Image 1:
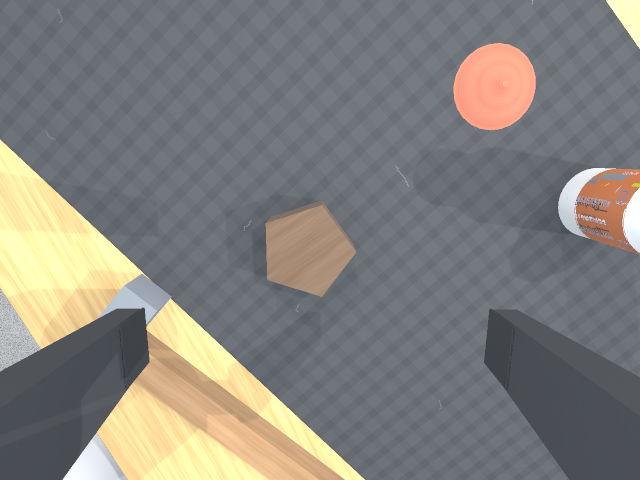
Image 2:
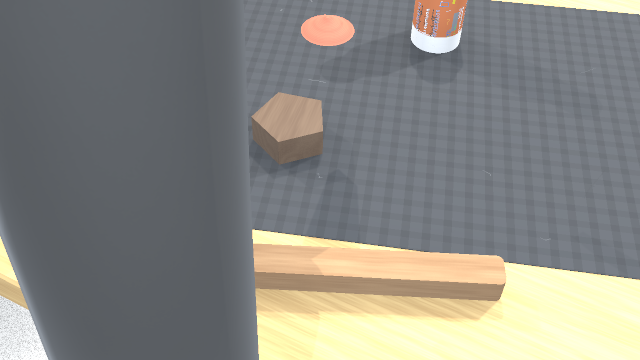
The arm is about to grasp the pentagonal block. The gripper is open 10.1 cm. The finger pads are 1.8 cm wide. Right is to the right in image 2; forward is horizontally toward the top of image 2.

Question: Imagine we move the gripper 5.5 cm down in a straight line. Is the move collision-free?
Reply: Yes
